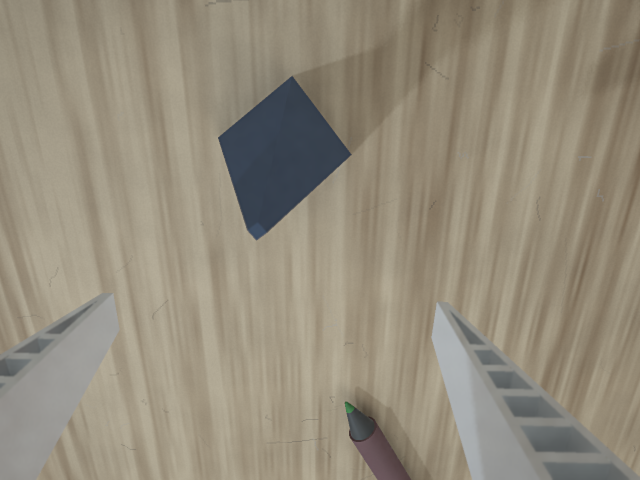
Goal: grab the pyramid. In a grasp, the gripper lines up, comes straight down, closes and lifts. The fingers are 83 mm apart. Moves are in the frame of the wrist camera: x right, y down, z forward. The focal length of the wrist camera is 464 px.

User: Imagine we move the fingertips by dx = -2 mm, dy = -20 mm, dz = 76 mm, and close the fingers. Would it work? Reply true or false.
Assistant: false

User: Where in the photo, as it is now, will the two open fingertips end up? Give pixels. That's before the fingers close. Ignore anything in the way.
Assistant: (189, 236) and (384, 241)

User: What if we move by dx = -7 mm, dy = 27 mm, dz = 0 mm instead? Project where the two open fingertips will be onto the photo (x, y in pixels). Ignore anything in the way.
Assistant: (91, 413) and (408, 421)

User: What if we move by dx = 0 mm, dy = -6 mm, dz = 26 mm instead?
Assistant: (152, 281) and (414, 288)
